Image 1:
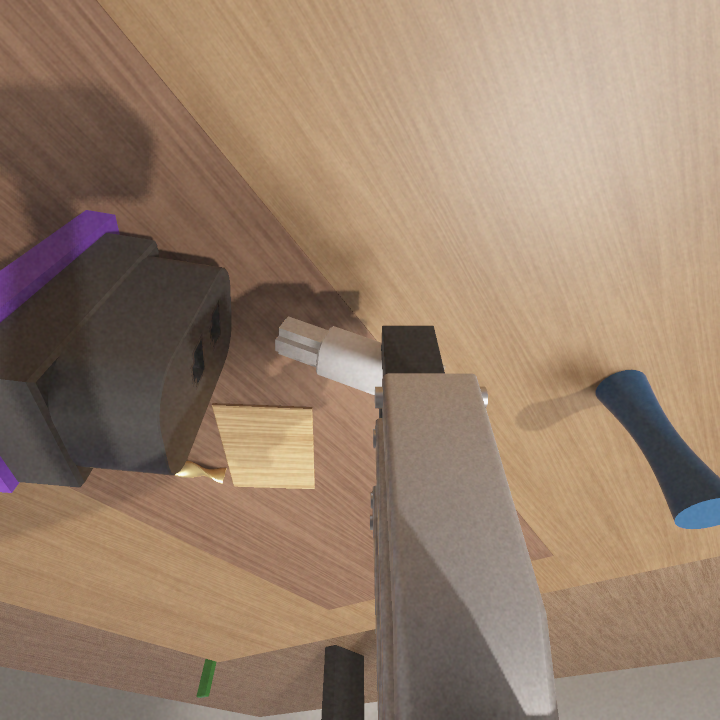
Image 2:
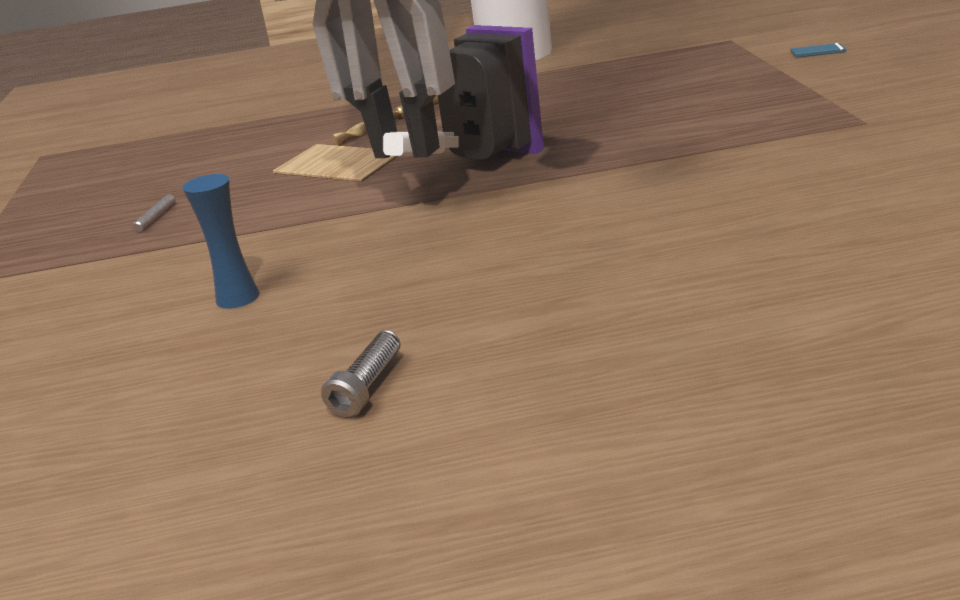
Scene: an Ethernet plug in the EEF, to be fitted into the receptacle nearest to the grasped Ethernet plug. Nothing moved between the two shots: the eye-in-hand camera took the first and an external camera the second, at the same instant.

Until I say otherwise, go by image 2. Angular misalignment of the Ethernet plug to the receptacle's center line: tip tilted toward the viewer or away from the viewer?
away

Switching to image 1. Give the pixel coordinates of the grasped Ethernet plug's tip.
[282, 335]

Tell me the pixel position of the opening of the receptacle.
[216, 325]

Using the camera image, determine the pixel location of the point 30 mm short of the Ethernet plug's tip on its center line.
[366, 365]

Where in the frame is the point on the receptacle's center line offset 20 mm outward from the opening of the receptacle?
[277, 334]

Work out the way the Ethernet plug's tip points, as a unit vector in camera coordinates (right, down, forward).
[-0.93, -0.33, 0.13]

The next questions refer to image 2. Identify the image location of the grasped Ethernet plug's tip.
[450, 141]

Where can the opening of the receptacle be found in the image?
[471, 129]

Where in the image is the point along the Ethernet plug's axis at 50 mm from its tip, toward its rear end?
[397, 144]

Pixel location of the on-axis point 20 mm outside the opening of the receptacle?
[452, 140]

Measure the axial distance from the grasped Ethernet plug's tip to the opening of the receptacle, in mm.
21.7 mm

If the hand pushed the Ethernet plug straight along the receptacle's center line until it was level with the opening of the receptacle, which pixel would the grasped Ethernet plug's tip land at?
[471, 128]

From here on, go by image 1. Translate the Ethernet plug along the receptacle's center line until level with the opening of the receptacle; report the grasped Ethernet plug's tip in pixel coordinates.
[215, 325]

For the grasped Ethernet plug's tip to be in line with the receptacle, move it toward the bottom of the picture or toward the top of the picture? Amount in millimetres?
up, 0.1 mm
